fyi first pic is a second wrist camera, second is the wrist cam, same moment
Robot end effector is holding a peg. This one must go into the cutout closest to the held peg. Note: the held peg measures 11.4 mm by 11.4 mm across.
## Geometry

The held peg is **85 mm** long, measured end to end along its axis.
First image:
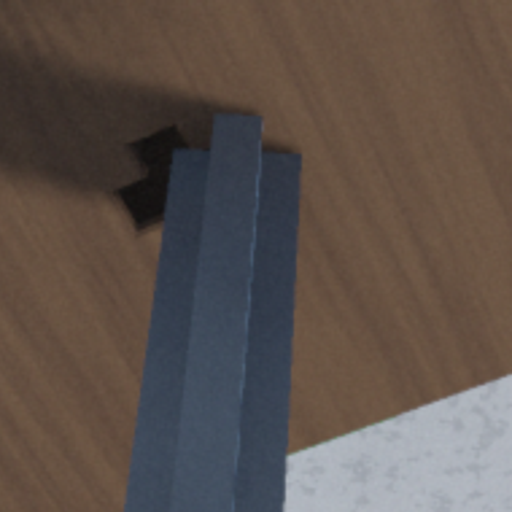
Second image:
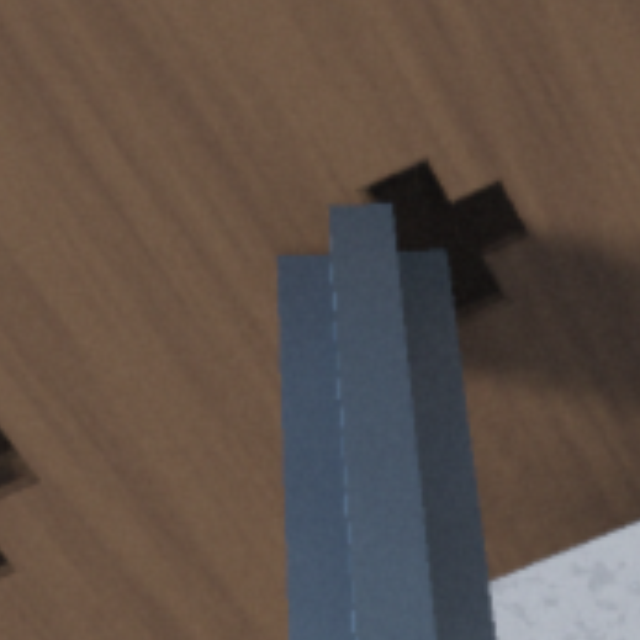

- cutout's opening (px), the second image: [435, 247]
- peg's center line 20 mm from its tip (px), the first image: [224, 306]
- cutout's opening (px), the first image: [181, 190]
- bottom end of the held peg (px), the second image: [362, 280]

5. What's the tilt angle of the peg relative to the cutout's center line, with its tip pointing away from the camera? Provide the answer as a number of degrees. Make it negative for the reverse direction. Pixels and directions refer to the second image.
1

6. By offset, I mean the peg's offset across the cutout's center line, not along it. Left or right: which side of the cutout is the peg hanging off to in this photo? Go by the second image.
left
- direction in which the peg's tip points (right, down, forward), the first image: [0.07, -0.73, 0.68]
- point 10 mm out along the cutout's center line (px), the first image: [178, 252]
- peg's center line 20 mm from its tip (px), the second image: [376, 450]
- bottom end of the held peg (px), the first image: [237, 172]

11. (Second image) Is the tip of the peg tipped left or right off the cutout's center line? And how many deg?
2° left

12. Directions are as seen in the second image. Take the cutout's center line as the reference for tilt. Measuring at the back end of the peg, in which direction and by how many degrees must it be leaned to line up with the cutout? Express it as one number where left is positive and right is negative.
+2°

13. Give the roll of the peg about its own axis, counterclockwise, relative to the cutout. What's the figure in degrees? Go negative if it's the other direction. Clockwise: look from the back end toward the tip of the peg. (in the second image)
-26

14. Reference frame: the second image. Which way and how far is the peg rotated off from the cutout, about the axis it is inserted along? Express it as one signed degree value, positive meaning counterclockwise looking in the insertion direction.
-26°
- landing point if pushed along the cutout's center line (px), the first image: [237, 169]
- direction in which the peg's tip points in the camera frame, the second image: [-0.07, -0.68, 0.73]
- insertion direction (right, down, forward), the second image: [-0.03, -0.70, 0.71]

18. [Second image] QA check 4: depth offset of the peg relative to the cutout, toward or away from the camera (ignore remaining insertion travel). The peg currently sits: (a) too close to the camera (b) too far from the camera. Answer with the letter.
b
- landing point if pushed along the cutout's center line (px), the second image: [362, 277]
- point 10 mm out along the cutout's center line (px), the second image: [439, 330]
